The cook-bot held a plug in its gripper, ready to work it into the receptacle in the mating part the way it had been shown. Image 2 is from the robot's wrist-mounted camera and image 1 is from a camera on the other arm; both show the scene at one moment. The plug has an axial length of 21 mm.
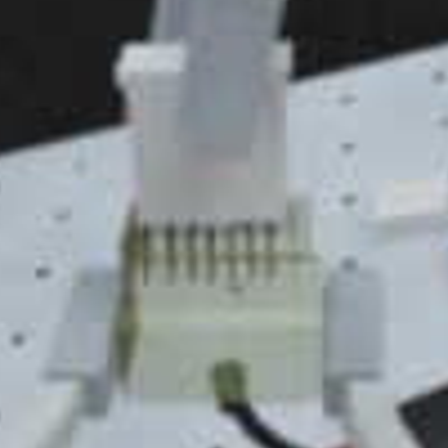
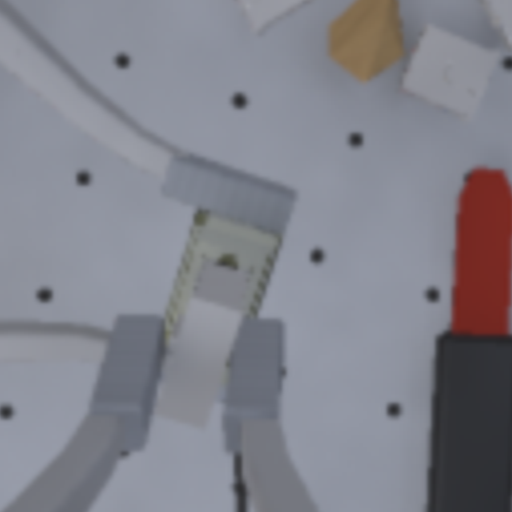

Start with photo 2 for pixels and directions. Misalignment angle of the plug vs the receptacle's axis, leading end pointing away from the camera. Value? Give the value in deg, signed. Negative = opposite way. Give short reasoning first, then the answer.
If it were straight, the plug would be seen about 21° from end-on
It's seen about 21° from end-on
Its back end leans 21 - 21 = 0°
Answer: 0
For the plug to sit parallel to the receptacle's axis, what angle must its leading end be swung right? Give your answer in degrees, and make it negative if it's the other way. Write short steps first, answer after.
Leading end at [211, 316]
20 mm back along its center line: [198, 362]
If it were straight, that would be at [198, 362]
The difference has a component of 0.2 px right
At about 6.81 px/mm, that's 0.2 / 6.81 = 0.0 mm
Its back end leans asin(0.0 / 20) = 0° that way
Answer: 0
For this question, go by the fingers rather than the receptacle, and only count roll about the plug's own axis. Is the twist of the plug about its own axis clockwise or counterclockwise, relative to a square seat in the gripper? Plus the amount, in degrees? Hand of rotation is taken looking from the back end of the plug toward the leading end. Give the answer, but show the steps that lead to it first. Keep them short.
Across its leading end, its midline runs from [189, 309] to [233, 323]
Square in the fingers, that would run from [189, 315] to [234, 316]
So it's rolled about 17° clockwise
Answer: Clockwise, 17°
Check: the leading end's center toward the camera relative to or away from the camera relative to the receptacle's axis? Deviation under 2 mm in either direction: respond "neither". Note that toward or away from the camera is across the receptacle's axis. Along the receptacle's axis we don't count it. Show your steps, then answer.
Photo 2: leading end at [211, 316], receptacle at [211, 315]
Photo 1: leading end at [215, 209], receptacle at [218, 219]
Let g be the gap along the axis, d the offset away from photo 2's camera, and s the offset to the right in photo 2
s ≈ 0.1 mm
In photo 2 it looks 0.2 mm out along the axis: 0.35 g + 0.94 d = 0.2
In photo 1 it looks 1.3 mm out along the axis: 0.86 g - 0.05 d + 0.51 s = 1.3
Solving: g = 1.4 mm, d = -0.3 mm
Answer: neither
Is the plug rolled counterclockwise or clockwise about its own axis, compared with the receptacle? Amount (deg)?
0°
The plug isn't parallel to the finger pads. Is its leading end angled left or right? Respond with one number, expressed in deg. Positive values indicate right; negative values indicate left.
0
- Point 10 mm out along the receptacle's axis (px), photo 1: [214, 148]
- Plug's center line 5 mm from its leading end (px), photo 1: [213, 174]
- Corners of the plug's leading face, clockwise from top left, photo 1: [147, 195], [288, 193], [286, 224], [138, 225]
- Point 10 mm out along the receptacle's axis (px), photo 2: [205, 336]
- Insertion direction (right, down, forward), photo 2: [0.01, -0.28, 0.96]
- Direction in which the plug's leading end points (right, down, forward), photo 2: [0.01, -0.28, 0.96]
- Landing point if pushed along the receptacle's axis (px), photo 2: [212, 313]
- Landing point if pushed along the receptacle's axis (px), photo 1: [216, 219]
